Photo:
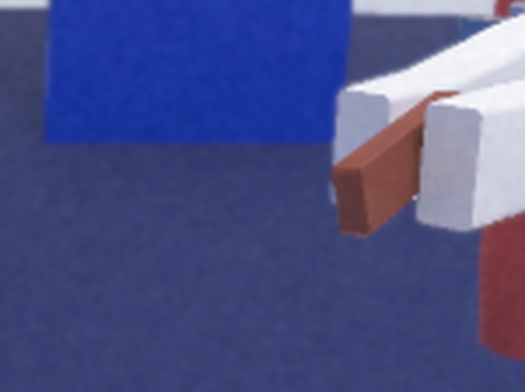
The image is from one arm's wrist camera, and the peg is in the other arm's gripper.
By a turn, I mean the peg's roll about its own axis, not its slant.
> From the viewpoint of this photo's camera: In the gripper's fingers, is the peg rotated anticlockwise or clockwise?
Anticlockwise
